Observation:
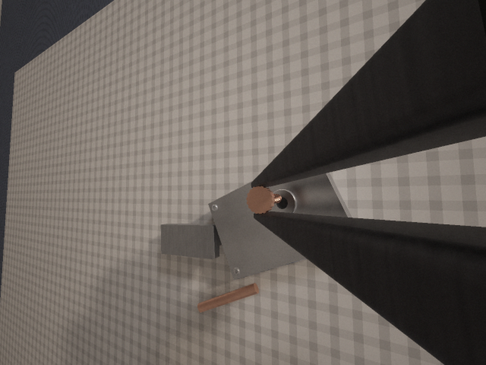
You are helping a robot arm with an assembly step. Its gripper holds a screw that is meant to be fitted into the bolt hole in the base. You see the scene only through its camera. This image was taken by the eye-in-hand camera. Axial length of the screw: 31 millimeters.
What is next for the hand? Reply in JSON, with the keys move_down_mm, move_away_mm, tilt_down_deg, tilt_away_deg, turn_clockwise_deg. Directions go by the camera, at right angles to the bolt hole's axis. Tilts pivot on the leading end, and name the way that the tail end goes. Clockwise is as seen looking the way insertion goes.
{"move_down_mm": 3.2, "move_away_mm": -2.0, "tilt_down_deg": 0, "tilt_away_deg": 2, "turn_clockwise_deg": 0}
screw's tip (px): [277, 198]
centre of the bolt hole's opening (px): [281, 203]
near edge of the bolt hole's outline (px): [287, 202]
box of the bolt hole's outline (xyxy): [276, 197, 287, 209]
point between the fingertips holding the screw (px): [261, 199]
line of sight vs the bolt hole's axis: 18°
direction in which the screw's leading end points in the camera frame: [0.44, 0.06, 0.89]
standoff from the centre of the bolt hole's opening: 2.4 mm
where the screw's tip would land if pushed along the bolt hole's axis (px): [278, 198]
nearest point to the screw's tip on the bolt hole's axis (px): [280, 203]
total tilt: 2°
